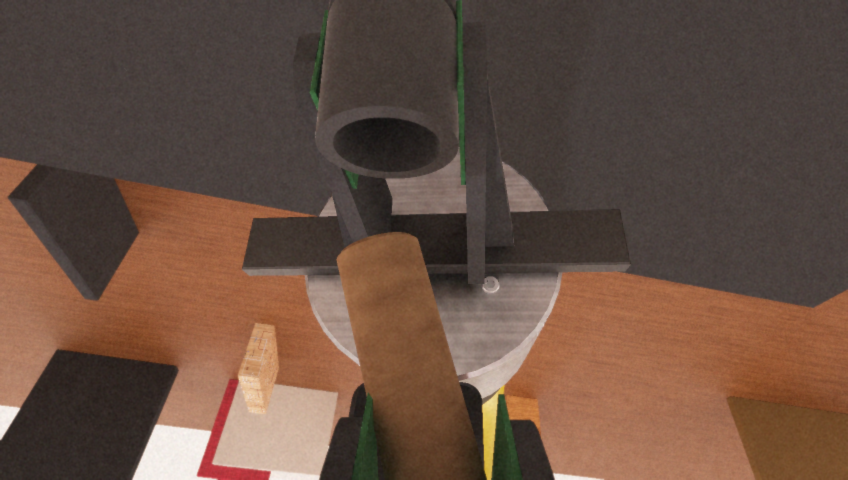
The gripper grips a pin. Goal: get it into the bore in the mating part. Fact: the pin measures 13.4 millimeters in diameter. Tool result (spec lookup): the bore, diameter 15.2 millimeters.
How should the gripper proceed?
Swing the pin's back end 16° left and 2° farther from the camera, pivoting on its tip. Shift the pin 0.9 mm right and 13.2 mm closer to the camera. Then push it straight in.
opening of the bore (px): [387, 147]
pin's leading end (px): [377, 247]
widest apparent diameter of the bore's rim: 109 px
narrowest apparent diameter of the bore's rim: 54 px
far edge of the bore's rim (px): [386, 171]
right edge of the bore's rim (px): [440, 151]
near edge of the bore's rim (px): [389, 117]
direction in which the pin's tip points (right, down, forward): [-0.27, -0.91, 0.32]
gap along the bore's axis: 10.8 mm
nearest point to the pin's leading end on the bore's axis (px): [384, 219]
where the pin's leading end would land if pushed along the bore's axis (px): [379, 186]
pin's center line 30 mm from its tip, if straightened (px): [367, 453]
